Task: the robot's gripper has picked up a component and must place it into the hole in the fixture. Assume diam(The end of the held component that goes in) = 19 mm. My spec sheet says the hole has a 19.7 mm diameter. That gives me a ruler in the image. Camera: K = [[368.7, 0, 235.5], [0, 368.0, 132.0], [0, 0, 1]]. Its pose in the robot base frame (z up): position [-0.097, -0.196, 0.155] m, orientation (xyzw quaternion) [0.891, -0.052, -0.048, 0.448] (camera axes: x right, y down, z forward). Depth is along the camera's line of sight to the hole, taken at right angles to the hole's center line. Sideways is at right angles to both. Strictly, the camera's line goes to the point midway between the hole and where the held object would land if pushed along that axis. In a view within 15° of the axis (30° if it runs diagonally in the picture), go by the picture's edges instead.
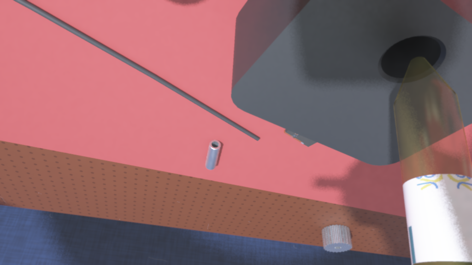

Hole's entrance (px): (411, 60)
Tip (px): (417, 60)
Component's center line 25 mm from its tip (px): (427, 123)
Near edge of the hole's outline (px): (404, 42)
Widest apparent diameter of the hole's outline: 63 px
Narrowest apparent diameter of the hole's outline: 38 px
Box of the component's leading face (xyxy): [410, 56, 425, 65]
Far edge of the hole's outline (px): (417, 77)
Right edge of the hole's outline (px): (441, 49)
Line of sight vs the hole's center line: 47°

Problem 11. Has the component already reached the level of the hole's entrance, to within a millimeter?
Yes
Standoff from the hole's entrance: 0.6 mm
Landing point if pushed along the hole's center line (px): (417, 59)

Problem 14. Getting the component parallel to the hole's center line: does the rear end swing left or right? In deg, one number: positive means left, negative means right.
-8

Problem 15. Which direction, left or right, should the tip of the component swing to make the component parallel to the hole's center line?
Left

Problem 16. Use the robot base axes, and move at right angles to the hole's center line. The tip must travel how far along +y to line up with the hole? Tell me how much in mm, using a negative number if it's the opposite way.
-0.3

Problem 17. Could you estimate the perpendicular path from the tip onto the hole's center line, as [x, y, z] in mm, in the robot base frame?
[-2.0, -0.3, 0.0]

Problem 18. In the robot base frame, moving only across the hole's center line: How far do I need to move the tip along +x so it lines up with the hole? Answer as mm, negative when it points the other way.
-2.0

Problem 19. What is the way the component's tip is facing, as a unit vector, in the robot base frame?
[0.07, 0.17, -0.98]

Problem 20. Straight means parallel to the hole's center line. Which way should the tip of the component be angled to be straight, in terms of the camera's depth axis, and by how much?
Away from the camera, 7°

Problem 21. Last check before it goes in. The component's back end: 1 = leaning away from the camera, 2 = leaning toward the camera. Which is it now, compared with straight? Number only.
1
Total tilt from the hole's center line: 11°
